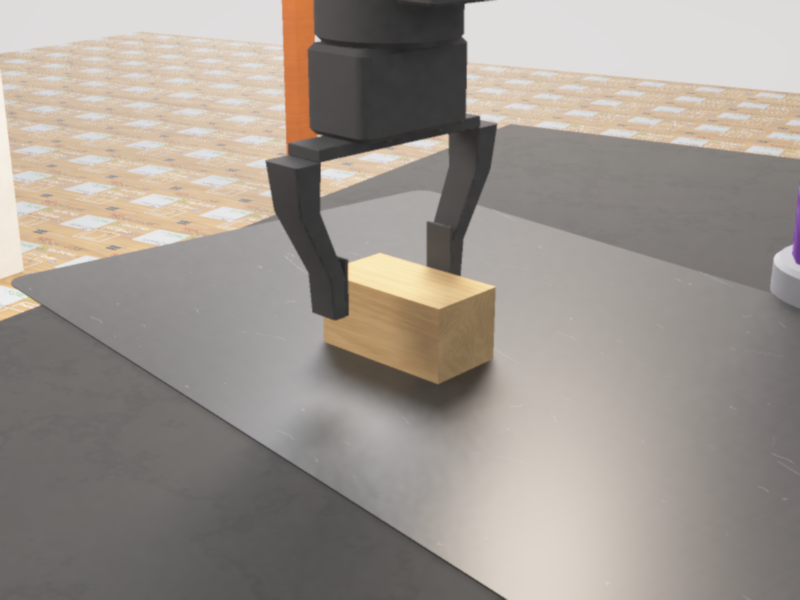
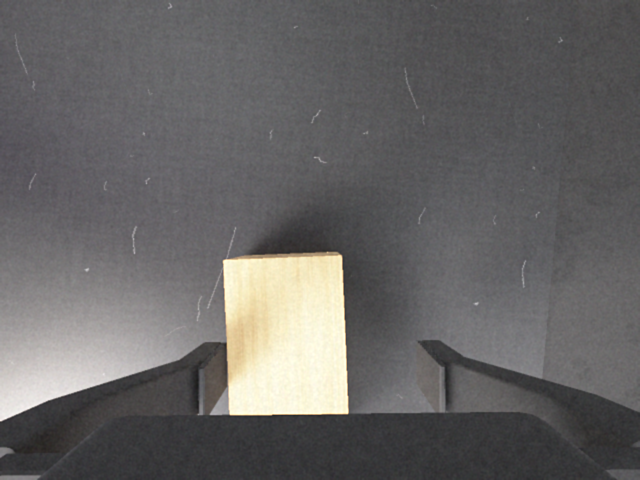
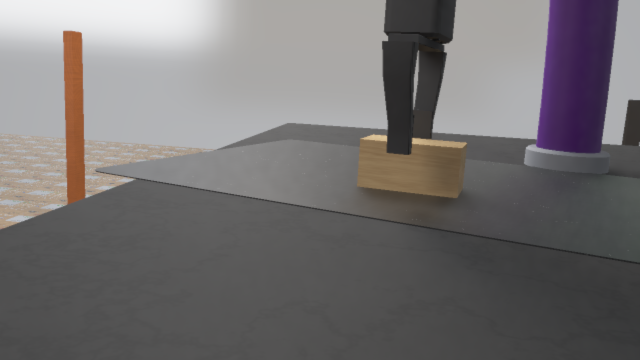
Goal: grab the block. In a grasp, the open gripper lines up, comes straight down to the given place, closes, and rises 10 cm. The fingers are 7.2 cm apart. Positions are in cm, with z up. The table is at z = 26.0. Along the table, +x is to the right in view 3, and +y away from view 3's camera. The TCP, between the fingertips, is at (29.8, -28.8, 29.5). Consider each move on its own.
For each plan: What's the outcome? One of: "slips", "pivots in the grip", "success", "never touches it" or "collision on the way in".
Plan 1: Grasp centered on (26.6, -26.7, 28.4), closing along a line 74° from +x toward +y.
success
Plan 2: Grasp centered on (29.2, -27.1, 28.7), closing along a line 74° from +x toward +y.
success
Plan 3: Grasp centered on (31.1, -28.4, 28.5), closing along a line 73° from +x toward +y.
success
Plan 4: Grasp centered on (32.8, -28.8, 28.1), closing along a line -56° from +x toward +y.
collision on the way in
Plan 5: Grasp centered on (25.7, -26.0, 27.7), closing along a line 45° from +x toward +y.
slips
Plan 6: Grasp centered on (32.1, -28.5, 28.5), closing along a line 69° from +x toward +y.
success
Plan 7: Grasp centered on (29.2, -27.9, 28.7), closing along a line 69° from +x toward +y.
success
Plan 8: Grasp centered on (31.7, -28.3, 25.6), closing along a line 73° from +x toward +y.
collision on the way in
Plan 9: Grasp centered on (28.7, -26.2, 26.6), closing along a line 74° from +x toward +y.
success
